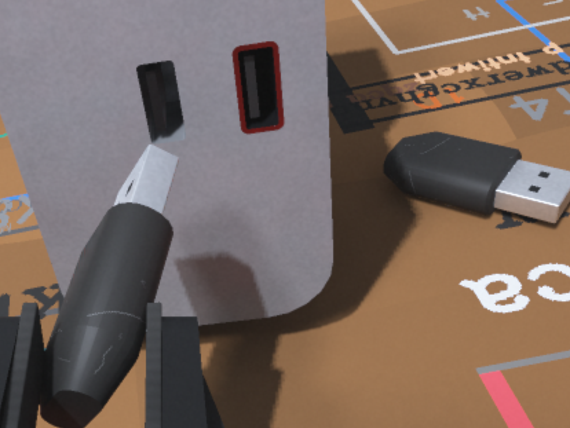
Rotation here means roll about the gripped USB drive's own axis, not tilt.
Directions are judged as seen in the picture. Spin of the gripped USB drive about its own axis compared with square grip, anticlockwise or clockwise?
clockwise

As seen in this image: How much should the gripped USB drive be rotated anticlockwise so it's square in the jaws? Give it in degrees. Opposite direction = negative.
+23.3

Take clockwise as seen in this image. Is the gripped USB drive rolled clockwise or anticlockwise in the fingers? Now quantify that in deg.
clockwise, 23.3°
